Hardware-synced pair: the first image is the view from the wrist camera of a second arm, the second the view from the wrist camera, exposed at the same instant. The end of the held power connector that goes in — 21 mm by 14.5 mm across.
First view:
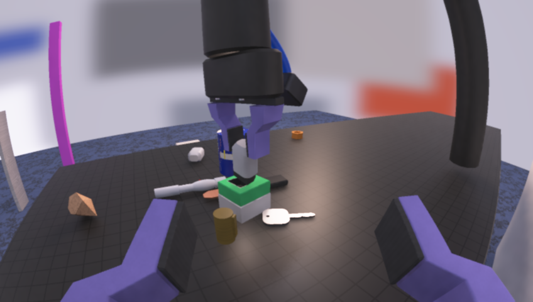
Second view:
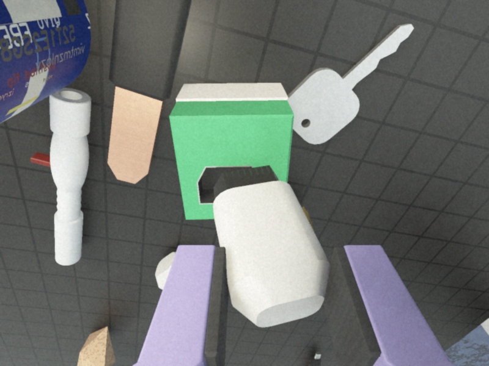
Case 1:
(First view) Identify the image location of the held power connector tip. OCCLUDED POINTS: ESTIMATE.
(245, 177)
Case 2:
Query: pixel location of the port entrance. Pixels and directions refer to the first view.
(239, 182)
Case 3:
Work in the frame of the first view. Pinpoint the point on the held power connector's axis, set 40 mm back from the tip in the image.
(244, 143)
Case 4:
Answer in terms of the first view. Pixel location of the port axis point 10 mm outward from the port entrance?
(238, 173)
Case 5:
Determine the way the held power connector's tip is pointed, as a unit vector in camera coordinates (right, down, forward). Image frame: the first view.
[-0.03, 0.83, 0.55]
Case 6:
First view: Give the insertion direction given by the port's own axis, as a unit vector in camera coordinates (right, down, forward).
[0.00, 0.95, 0.32]
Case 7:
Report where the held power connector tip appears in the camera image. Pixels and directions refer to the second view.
(246, 185)
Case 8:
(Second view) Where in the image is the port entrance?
(229, 185)
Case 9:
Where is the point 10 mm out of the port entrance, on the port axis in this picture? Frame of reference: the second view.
(229, 203)
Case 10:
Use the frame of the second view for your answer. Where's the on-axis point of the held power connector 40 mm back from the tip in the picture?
(288, 308)
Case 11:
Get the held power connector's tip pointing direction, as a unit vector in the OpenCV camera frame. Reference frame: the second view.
[-0.24, -0.67, 0.70]
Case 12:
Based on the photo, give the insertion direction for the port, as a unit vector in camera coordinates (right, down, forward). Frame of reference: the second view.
[-0.03, -0.56, 0.83]
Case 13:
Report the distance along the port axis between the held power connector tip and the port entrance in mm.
5.9 mm
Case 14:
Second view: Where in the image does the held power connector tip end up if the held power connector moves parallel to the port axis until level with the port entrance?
(245, 175)
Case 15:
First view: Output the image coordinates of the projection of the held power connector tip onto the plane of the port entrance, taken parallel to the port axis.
(245, 182)
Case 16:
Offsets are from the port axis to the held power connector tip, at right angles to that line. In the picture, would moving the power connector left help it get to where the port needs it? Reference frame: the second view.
Yes
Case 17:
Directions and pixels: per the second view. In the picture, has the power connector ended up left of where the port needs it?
No
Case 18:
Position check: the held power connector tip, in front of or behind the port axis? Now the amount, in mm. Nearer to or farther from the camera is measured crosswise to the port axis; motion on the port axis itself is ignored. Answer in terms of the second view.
in front, 4.2 mm
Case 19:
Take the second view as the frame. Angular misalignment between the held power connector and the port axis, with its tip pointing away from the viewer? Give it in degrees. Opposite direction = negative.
-9.5
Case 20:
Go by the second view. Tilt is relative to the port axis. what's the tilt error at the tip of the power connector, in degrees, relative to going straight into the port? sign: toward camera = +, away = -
+9.5°
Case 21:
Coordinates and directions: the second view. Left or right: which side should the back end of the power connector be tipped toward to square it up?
Left
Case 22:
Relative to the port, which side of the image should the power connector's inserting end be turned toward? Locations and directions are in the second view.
Right
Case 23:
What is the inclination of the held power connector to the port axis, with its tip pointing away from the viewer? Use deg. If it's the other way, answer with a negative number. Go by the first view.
+15.1
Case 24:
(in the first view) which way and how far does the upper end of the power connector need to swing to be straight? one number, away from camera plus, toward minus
+15.1°
